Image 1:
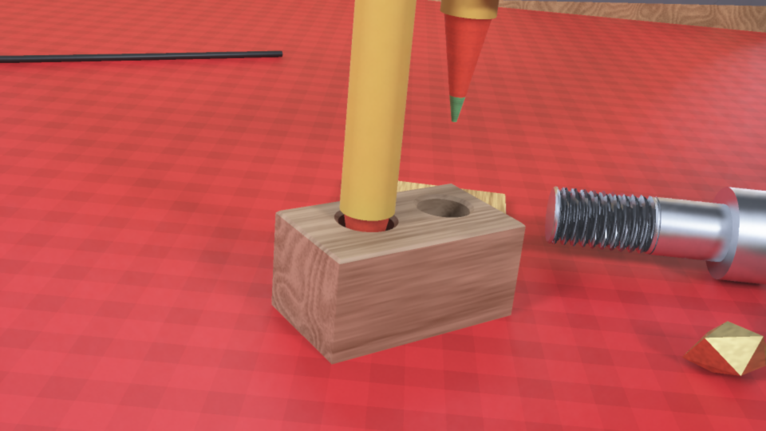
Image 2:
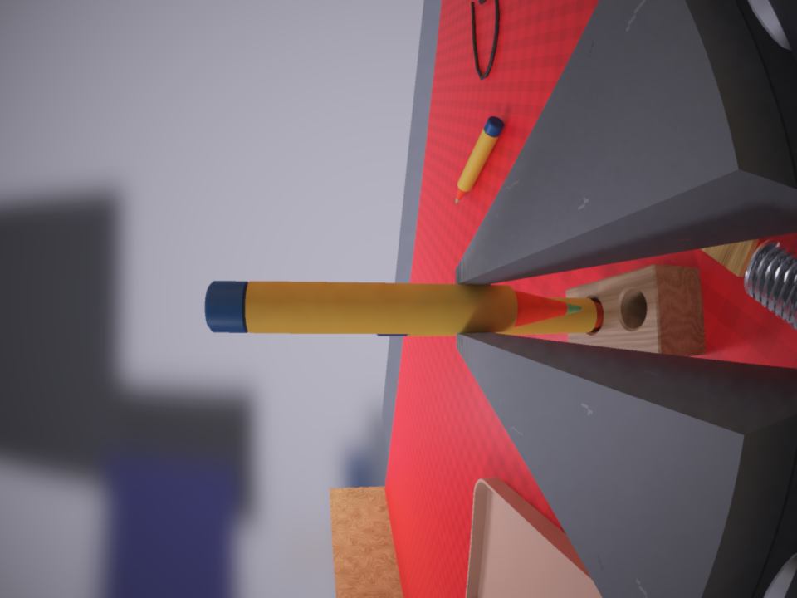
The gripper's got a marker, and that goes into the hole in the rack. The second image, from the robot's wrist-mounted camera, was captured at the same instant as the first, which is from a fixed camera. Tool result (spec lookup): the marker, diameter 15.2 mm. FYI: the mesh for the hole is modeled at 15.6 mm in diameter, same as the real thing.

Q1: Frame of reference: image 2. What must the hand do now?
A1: It's lined up and straight, so slide it straight in.
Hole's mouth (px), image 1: [443, 205]
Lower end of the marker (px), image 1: [454, 121]
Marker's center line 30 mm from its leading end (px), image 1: [468, 13]
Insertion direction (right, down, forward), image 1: [-0.09, 0.92, 0.38]
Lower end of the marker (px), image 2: [580, 308]
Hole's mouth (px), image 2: [631, 308]
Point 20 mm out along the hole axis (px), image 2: [592, 308]
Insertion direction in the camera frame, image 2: [0.98, 0.01, 0.18]
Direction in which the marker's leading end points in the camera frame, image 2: [0.98, 0.01, 0.18]
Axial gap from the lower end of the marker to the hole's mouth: 25.4 mm
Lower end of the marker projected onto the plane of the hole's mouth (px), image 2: [631, 308]
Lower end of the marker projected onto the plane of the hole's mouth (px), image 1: [443, 205]
